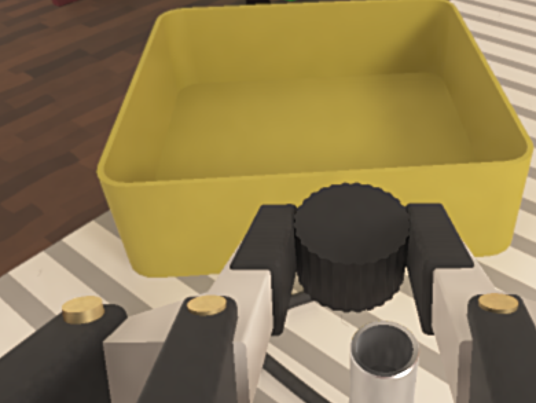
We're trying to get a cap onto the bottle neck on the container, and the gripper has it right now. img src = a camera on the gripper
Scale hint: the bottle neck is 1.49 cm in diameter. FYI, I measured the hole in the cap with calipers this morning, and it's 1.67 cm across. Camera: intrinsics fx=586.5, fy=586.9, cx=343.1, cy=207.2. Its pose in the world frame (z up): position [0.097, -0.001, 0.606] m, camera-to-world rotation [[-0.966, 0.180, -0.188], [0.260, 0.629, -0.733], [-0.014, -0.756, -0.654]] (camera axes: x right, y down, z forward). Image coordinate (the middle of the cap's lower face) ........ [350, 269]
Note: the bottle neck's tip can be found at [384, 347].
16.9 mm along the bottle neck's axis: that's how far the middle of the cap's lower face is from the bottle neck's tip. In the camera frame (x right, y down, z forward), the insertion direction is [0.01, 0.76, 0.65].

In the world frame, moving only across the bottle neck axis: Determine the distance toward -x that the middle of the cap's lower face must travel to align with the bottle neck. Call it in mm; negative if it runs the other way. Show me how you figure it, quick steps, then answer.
Move to the right ≈ 7.3 mm, along [-0.95, 0.31, 0.00]
Move further from the camera ≈ -6.6 mm, along [-0.31, -0.95, 0.00]
x: 7.3 × -0.95 + -6.6 × -0.31 = -4.9 mm
So: 4.9
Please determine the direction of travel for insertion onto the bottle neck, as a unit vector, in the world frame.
[0.00, 0.00, -1.00]
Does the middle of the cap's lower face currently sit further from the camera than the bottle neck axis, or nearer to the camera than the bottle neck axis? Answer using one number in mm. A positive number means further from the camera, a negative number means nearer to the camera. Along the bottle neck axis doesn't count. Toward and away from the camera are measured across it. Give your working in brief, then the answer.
Leading end at [350, 269], bottle neck at [384, 347]
Gap along the axis ≈ 16.9 mm
Pushed straight on, it lands at [351, 321]
Its miss has a component of 25.0 px further from the camera
Scale that way ≈ 3.77 px/mm
Offset = 25.0 / 3.77 = 6.6 mm
So: 6.6
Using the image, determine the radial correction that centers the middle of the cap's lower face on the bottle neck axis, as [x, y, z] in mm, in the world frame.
[-5.0, 8.6, 0.0]
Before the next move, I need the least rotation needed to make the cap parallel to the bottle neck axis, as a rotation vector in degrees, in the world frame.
[3, 1, 0]
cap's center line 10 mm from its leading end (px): [351, 234]
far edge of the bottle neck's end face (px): [384, 319]
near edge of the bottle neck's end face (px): [384, 378]
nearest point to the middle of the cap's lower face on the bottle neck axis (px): [387, 295]
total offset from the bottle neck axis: 9.9 mm
